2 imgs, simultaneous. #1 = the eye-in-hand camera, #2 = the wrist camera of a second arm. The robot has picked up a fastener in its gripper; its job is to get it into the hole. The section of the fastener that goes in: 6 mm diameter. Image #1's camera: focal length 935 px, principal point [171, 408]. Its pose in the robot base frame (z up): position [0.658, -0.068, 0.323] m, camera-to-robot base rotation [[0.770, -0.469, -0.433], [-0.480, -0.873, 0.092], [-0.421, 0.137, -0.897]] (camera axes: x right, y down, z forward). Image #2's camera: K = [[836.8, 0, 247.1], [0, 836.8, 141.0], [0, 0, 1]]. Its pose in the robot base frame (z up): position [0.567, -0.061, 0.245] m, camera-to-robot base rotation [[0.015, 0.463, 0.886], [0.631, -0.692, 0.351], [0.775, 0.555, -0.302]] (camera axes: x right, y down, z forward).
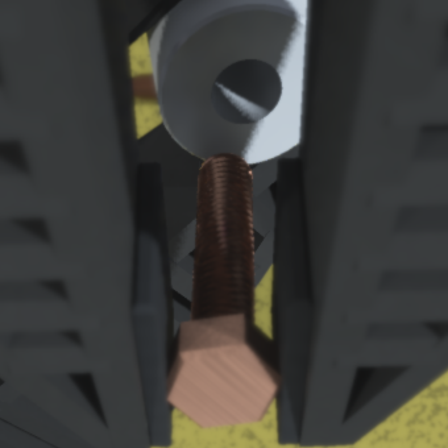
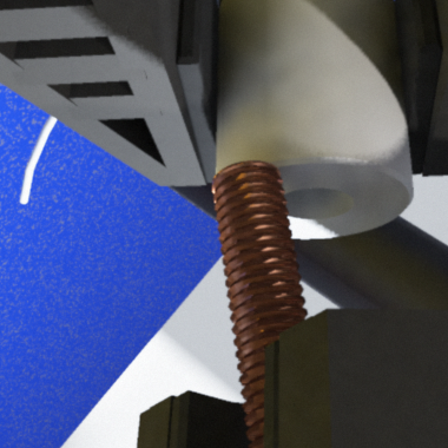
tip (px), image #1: [225, 175]
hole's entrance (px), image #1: [246, 92]
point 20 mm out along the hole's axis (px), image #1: [282, 216]
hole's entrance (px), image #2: [314, 204]
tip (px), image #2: [246, 177]
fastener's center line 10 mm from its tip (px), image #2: [264, 288]
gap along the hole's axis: 0.7 mm
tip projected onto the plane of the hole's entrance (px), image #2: [246, 170]
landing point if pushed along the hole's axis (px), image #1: [224, 171]
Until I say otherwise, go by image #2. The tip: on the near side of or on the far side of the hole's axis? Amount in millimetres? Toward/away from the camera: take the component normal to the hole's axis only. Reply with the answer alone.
near side, 7.6 mm
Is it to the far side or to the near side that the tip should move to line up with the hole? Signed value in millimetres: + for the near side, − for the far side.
-7.6
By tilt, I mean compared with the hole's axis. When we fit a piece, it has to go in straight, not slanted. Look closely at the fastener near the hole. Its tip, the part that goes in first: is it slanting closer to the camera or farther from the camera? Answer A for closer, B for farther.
B
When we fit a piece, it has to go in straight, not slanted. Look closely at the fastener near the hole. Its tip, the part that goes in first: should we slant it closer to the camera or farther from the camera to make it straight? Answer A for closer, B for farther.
A
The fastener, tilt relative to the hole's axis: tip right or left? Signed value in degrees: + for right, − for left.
-8
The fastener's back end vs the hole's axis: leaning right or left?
right
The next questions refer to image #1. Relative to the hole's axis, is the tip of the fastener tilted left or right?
right
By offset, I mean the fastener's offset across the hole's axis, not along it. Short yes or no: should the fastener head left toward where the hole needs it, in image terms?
No
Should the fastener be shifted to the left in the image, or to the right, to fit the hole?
It should be shifted to the right.
